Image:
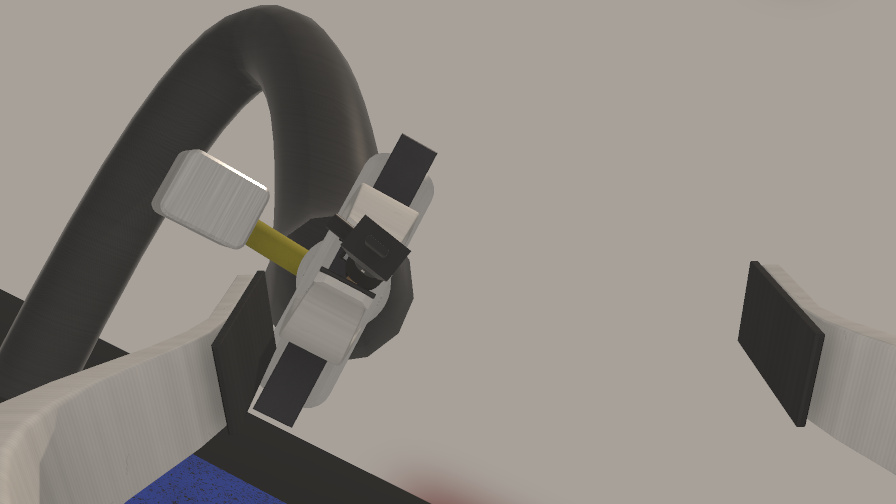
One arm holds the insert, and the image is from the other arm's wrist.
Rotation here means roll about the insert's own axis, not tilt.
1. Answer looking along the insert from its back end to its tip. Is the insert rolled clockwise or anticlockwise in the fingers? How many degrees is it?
10.9 deg anticlockwise

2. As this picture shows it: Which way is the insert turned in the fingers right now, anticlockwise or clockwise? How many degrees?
10.9 deg clockwise

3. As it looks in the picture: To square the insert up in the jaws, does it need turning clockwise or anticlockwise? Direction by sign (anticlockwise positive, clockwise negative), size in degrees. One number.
10.9
